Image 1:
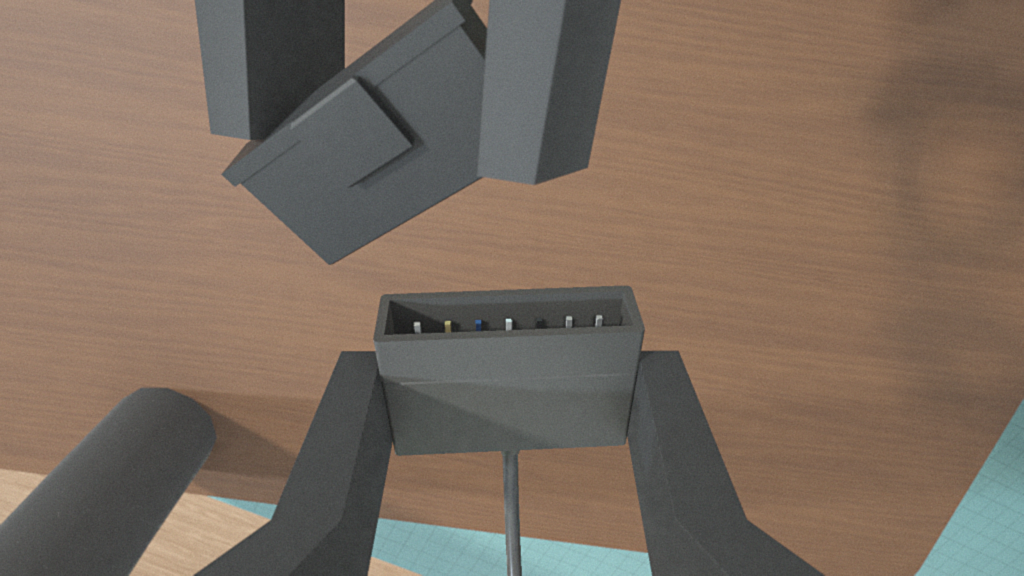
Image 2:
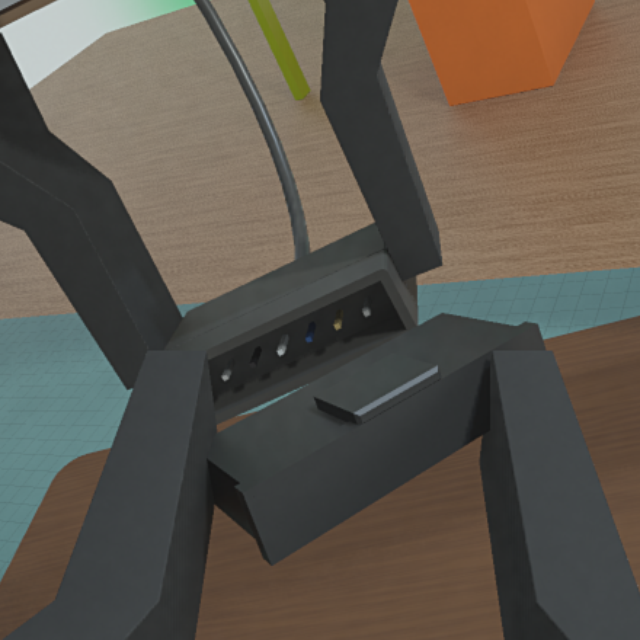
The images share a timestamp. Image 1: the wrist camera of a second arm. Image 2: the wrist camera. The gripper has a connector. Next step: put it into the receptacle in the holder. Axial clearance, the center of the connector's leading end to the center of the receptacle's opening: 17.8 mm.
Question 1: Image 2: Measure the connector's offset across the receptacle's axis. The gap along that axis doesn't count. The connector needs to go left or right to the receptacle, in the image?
Left

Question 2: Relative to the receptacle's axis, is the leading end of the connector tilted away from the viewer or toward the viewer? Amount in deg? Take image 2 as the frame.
22.8° away

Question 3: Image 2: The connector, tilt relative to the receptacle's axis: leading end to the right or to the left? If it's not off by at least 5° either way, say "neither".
left

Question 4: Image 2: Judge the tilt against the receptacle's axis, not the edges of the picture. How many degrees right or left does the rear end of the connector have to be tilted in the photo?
26.8° left.

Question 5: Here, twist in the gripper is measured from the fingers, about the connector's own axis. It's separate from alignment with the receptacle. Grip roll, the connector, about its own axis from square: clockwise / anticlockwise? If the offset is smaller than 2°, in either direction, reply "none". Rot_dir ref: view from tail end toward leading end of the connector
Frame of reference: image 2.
anticlockwise

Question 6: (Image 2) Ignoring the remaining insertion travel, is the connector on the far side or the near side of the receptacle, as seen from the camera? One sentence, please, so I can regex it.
It is on the near side.

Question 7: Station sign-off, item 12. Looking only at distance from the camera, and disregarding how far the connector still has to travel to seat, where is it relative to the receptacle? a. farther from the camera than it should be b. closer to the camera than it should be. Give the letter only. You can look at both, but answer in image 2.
b

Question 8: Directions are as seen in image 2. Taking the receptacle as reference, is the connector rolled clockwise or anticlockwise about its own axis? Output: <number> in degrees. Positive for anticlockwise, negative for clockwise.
-9.0

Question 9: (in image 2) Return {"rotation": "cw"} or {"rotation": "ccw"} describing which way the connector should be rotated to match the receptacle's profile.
{"rotation": "ccw"}
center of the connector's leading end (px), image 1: (432, 195)
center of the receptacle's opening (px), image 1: (508, 312)
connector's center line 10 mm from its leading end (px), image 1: (375, 130)
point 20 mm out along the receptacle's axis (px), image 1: (507, 181)
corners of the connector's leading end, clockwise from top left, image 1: (345, 235), (547, 114), (544, 143), (330, 266)
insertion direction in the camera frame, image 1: [0.00, 0.79, 0.62]
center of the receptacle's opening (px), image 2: (279, 357)
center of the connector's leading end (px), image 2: (334, 402)
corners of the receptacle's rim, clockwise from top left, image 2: (156, 383), (380, 280), (406, 329), (184, 429)
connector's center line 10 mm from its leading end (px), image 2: (379, 421)
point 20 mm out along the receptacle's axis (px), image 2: (254, 434)
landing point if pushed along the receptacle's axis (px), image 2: (344, 337)
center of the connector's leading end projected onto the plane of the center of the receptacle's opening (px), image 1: (443, 309)

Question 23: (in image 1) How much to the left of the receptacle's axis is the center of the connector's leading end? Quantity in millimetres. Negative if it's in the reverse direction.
8.9

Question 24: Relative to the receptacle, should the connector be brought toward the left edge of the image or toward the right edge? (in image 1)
It should be brought toward the right edge.
